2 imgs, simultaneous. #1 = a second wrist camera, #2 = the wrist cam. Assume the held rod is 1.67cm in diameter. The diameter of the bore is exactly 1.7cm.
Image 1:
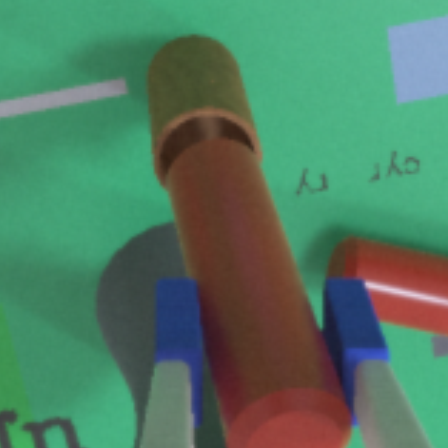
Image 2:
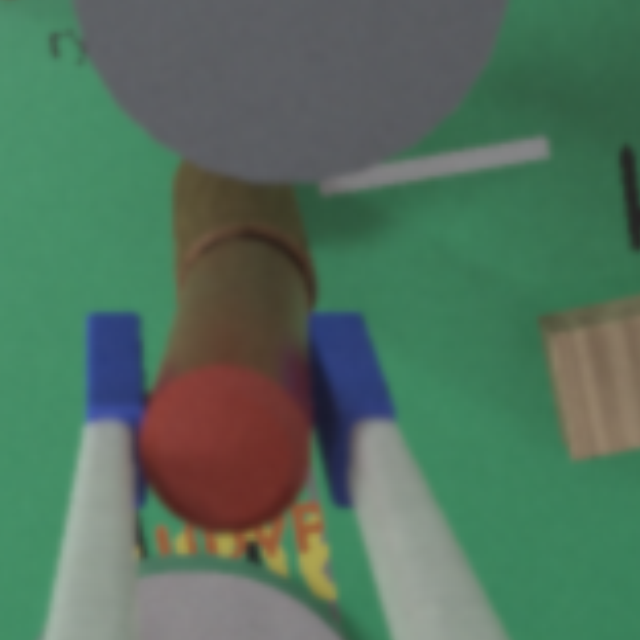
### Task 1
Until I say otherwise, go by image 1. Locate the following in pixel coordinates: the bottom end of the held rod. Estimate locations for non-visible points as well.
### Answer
(212, 172)
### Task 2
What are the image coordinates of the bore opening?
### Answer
(207, 159)
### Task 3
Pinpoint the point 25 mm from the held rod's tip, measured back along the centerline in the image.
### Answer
(239, 263)
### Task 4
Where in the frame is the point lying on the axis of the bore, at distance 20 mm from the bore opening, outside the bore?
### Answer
(216, 211)
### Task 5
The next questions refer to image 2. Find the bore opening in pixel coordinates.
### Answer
(247, 290)
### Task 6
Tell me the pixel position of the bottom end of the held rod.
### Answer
(244, 298)
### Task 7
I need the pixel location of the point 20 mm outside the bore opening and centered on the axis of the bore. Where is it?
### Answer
(257, 354)
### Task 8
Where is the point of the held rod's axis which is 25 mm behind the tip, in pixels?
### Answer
(238, 349)
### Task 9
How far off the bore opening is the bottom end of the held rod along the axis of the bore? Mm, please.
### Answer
4 mm
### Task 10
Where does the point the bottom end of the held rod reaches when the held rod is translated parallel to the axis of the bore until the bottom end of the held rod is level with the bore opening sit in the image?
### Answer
(243, 285)
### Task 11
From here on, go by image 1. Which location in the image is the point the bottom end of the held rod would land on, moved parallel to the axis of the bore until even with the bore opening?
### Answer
(210, 162)
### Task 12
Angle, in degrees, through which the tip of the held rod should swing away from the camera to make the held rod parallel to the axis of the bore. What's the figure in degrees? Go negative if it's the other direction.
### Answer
+10
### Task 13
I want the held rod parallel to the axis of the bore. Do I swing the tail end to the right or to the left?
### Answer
left
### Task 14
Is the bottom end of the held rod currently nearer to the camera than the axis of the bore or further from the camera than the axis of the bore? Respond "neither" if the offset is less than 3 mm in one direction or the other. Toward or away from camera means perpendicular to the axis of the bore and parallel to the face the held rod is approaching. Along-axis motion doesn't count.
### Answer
neither
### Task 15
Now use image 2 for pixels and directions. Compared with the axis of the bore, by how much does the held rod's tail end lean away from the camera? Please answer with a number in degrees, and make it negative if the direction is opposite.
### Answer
-10
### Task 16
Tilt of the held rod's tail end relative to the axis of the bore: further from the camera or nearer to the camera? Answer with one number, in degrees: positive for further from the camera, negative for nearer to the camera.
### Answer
-10
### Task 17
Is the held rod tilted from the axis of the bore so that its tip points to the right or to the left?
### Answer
right
